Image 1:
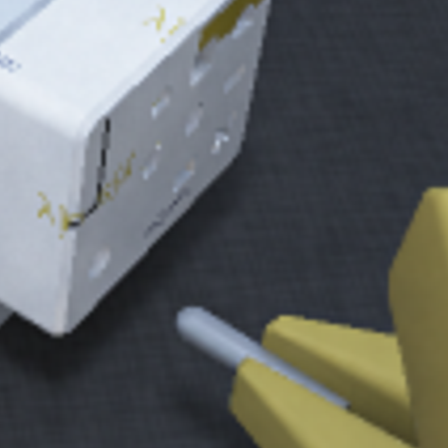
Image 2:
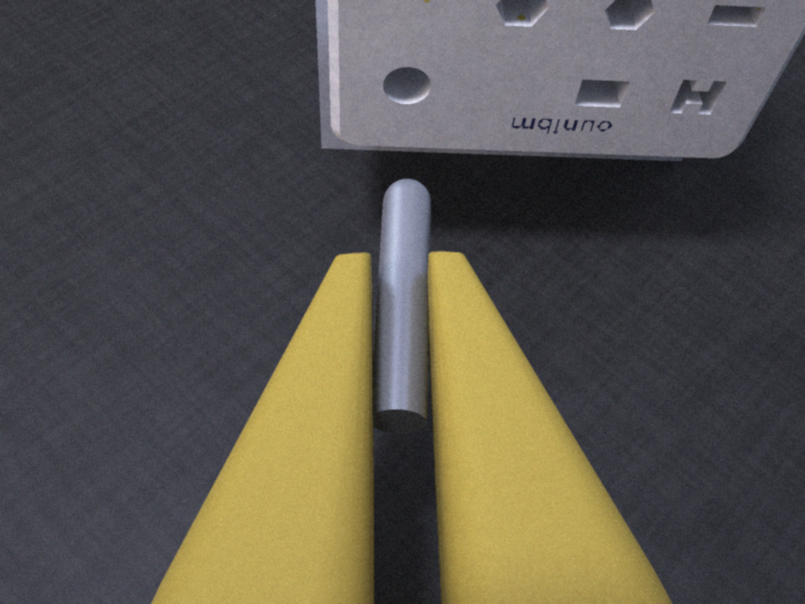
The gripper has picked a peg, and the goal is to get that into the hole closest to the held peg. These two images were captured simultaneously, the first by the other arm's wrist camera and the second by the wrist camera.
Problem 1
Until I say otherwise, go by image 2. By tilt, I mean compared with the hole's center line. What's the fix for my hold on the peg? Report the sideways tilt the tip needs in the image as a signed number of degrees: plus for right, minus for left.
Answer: -2°

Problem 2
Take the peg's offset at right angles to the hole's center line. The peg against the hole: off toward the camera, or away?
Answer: away
